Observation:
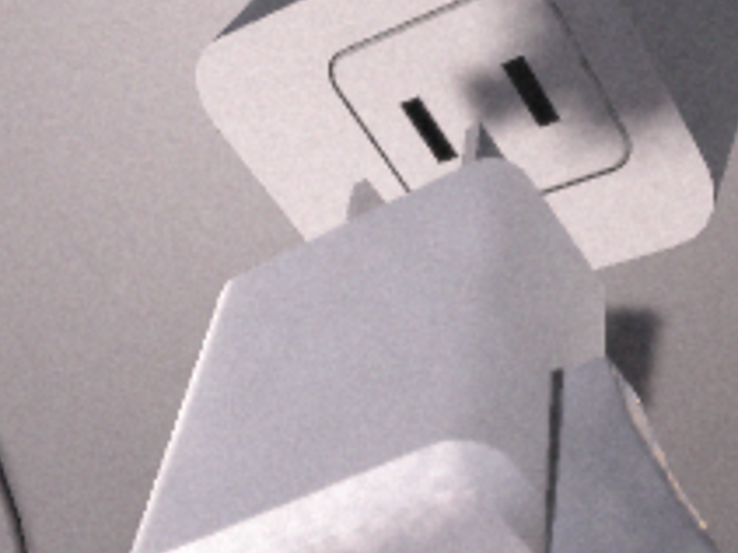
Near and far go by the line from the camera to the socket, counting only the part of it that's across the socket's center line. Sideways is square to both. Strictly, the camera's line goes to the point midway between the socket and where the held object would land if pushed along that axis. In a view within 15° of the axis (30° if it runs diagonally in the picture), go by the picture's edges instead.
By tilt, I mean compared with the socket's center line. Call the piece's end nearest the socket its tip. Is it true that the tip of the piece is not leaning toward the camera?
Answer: Yes
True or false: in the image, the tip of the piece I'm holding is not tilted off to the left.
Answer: False
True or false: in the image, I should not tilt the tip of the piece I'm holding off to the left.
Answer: True
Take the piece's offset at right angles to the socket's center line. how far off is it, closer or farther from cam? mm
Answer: farther, 1 mm
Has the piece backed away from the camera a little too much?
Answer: Yes
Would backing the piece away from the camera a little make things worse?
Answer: Yes
